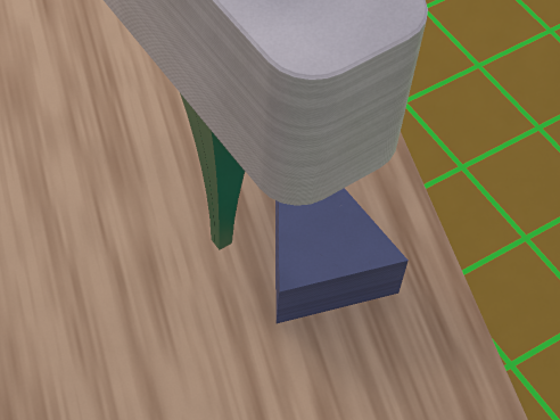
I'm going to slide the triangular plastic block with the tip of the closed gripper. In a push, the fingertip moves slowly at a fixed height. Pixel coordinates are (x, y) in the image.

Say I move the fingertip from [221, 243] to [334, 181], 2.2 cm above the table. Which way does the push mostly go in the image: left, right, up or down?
right

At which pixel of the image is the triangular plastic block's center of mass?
[318, 235]

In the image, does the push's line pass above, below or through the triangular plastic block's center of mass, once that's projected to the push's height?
Above it

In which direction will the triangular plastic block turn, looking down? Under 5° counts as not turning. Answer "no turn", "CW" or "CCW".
CW
